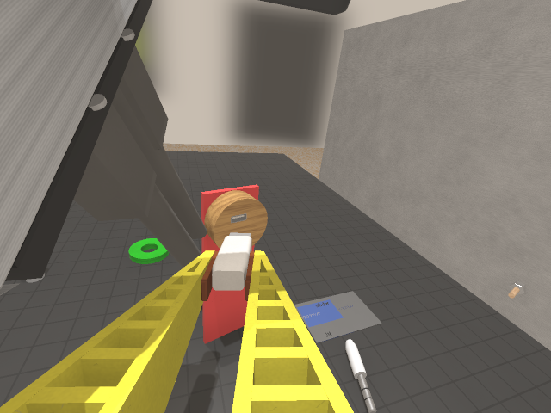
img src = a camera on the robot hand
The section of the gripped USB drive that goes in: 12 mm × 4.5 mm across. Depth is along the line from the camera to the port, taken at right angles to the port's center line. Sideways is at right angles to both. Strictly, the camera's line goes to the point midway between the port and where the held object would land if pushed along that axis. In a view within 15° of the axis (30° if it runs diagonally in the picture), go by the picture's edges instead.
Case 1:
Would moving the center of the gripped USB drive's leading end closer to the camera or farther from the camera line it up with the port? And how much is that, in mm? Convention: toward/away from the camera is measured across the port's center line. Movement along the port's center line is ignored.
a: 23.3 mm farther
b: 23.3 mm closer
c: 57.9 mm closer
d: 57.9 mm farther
a
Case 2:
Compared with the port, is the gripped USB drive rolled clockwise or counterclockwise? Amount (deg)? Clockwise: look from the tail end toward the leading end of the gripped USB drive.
1 degree counterclockwise
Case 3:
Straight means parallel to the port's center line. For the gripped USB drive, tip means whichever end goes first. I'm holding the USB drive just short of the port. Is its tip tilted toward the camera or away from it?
Away from the camera.
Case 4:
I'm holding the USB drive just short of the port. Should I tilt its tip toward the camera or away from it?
Toward the camera.
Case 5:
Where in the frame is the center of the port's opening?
[238, 218]
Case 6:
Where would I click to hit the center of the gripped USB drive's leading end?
[240, 236]
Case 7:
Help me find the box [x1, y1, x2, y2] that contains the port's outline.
[231, 213, 246, 222]
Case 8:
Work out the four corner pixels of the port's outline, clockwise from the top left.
[231, 216], [246, 213], [246, 219], [231, 222]
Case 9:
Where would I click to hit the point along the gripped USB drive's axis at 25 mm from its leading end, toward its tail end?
[235, 254]
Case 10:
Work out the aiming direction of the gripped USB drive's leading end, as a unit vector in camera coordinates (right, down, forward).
[-0.03, -0.23, 0.97]
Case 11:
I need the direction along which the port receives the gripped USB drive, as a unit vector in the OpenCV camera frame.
[-0.57, -0.39, 0.72]
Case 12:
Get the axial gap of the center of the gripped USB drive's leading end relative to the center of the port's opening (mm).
41.2
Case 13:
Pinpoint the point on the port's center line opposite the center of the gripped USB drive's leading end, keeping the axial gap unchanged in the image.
[269, 245]
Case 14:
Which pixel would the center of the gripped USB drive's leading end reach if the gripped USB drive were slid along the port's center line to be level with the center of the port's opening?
[212, 208]
